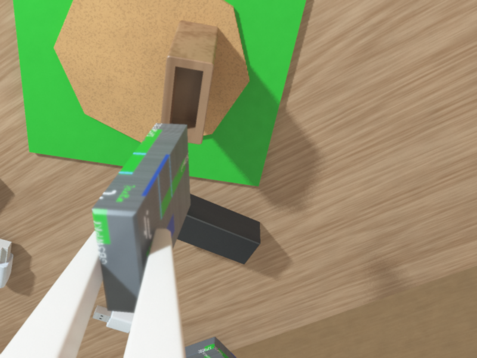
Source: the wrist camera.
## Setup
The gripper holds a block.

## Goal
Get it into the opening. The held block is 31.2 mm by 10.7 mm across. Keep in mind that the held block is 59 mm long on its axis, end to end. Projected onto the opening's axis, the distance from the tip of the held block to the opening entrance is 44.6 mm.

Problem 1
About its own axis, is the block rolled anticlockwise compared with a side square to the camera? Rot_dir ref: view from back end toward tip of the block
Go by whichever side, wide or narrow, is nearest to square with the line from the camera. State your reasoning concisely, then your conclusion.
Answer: Across its tip, its midline runs from (161, 163) to (187, 165)
Square to the camera, that would run from (163, 158) to (185, 170)
So it's rolled about 28° anticlockwise
Answer: Yes

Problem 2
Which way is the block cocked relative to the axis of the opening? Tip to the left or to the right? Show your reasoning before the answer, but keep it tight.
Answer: Tip at (174, 164)
50 mm back along its center line: (130, 246)
If it were straight, that would be at (151, 270)
The difference has a component of 25.0 px to the left
At about 3.81 px/mm, that's 25.0 / 3.81 = 6.6 mm
Its back end leans asin(6.6 / 50) = 8° that way, so its tip points to the right
Answer: Right

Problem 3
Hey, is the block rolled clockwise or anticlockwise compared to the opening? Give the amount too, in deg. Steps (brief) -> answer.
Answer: Across its tip, its midline runs from (161, 163) to (187, 165)
Matched to the opening, that would run from (162, 161) to (187, 167)
So it's rolled about 10° anticlockwise
Answer: Anticlockwise, 10°

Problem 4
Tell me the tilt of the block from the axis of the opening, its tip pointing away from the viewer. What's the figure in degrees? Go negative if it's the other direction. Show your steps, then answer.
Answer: If it were straight, the block would be seen about 36° from end-on
It's seen about 29° from end-on
Its back end leans 36 - 29 = 7° toward the viewer, so its tip points away from the viewer
Answer: 7
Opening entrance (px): (185, 103)
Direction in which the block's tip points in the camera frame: [0.11, -0.45, 0.88]
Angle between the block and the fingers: 8°
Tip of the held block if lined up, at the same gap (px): (171, 162)
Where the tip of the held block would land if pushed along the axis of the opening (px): (187, 105)
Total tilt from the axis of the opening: 11°
